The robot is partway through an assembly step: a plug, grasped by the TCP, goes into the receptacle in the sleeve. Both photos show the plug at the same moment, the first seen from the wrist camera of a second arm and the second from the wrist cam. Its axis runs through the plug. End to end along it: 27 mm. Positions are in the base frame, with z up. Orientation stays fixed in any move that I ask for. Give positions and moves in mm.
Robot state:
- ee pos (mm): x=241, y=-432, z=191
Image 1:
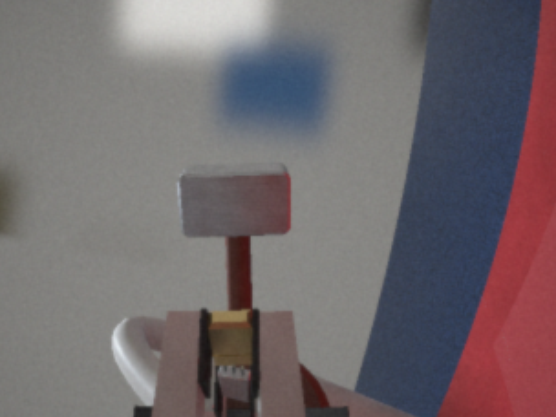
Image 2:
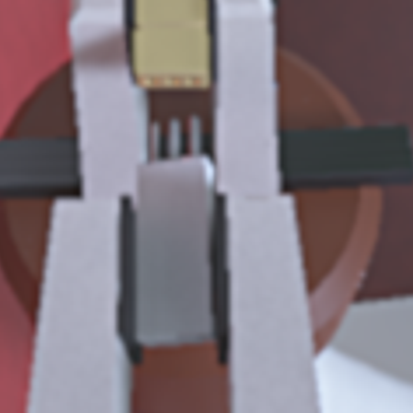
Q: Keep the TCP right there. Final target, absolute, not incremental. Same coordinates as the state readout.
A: x=241, y=-432, z=191
